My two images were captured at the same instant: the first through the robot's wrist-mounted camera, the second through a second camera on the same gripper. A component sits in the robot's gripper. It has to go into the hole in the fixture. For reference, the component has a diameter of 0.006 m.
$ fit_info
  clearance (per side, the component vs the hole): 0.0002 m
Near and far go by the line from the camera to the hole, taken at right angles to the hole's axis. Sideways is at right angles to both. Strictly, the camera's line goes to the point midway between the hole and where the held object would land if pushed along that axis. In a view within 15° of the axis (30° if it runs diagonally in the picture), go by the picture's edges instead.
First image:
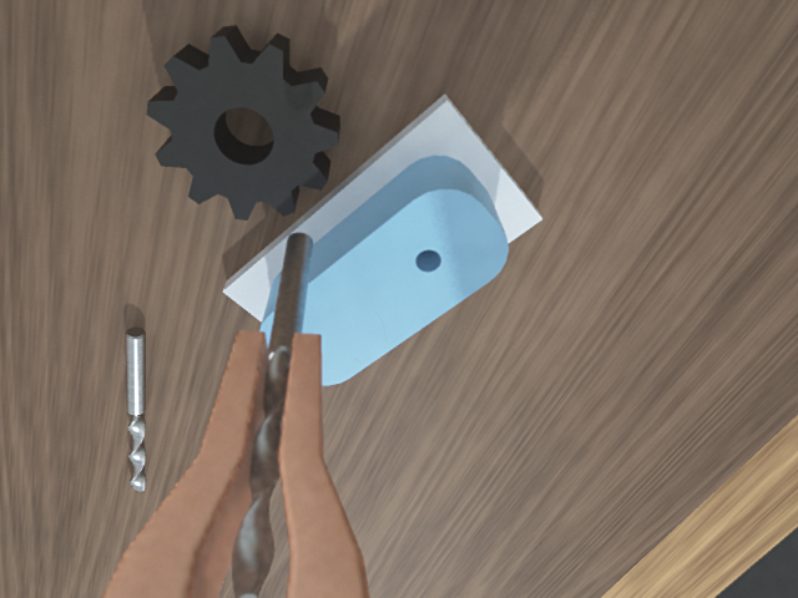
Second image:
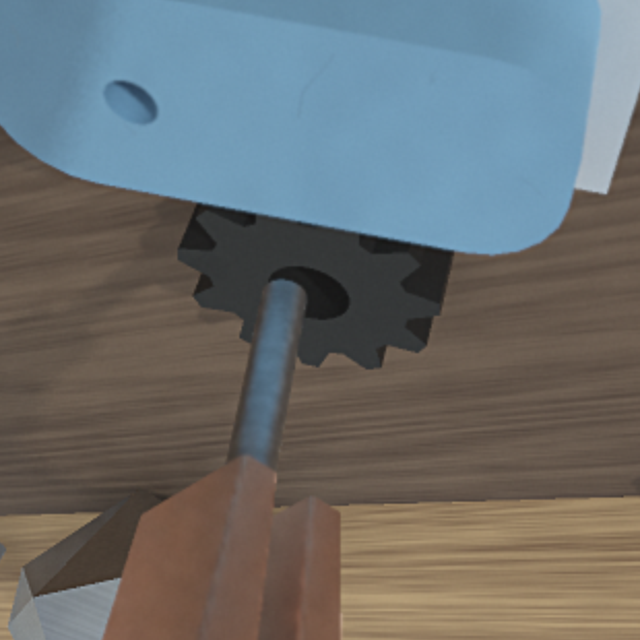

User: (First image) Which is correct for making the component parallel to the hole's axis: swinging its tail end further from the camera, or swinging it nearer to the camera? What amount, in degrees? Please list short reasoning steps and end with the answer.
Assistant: If it were straight, the component would be seen about 30° from end-on
It's seen about 40° from end-on
Its tail end leans 40 - 30 = 10° further from the camera, so its leading end points nearer to the camera
=> nearer, 10 deg
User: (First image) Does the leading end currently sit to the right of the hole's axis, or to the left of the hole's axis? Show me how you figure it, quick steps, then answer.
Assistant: Leading end at (300,240), hole at (428,261)
Gap along the axis ≈ 3.6 mm
Pushed straight in, it lands at (302,233)
Its miss has a component of 126.9 px to the left
Scale that way ≈ 4.15 px/mm
Offset = 126.9 / 4.15 = 30.6 mm
=> left
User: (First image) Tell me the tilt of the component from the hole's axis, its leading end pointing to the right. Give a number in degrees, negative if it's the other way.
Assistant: 0
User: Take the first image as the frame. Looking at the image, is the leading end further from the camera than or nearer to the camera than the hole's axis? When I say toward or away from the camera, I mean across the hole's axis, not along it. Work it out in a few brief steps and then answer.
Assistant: The first image: leading end at (300,240), hole at (428,261)
The second image: leading end at (285,292), hole at (131,103)
Let g be the gap along the axis, d the offset away from the first image's camera, and s the offset to the right in the first image
s ≈ -30.6 mm
In the first image it looks -9.2 mm out along the axis: 0.52 g + 0.84 d + 0.17 s = -9.2
In the second image it looks 11.9 mm out along the axis: 0.75 g - 0.64 d - 0.16 s = 11.9
Solving: g = 3.5 mm, d = -6.9 mm
=> nearer
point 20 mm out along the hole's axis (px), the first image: (435,308)
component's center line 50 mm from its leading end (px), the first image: (272,427)
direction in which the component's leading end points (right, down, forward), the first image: [-0.02, -0.71, 0.70]
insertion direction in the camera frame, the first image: [-0.04, -0.57, 0.82]
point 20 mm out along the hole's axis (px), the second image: (65,232)
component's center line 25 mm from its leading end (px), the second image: (256,440)
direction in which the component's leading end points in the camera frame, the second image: [0.04, -0.79, 0.62]
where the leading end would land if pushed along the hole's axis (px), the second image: (292,272)
